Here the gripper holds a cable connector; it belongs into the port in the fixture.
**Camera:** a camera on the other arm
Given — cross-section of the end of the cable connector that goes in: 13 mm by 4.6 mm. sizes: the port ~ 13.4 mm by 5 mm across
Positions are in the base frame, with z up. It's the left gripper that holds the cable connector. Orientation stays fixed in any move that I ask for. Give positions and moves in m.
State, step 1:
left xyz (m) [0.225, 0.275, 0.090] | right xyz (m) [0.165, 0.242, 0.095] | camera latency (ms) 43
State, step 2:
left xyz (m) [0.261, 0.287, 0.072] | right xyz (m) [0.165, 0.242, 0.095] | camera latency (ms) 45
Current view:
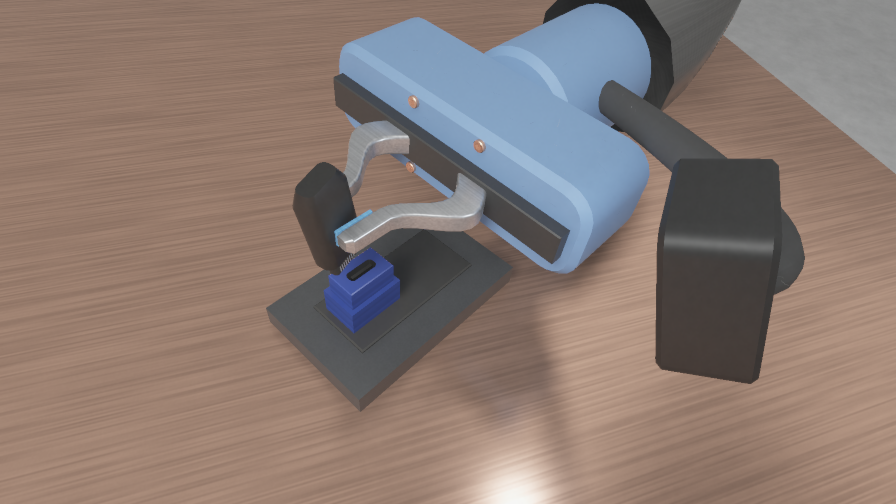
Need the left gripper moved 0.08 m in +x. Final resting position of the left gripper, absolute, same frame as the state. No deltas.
[0.341, 0.287, 0.072]

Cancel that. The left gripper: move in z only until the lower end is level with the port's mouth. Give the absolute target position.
[0.261, 0.287, 0.059]
